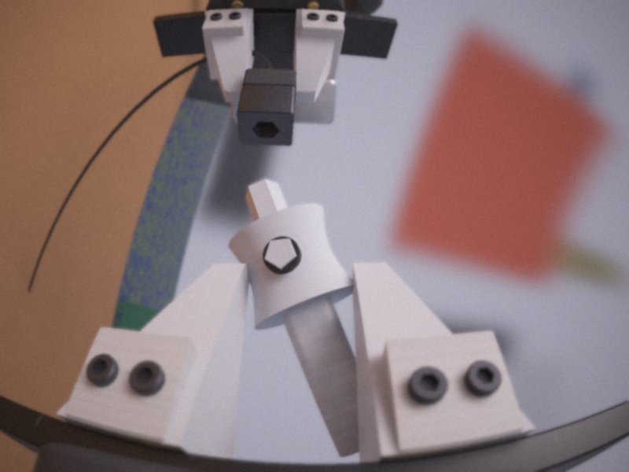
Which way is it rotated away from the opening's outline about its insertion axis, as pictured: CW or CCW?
CCW
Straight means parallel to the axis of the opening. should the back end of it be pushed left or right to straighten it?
left
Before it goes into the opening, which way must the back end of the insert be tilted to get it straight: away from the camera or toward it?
The back end must be tilted 6° away from the camera.
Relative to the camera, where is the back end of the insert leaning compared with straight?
Toward the camera
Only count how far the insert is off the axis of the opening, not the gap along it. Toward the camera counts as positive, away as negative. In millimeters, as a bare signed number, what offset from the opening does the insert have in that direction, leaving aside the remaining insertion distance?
12
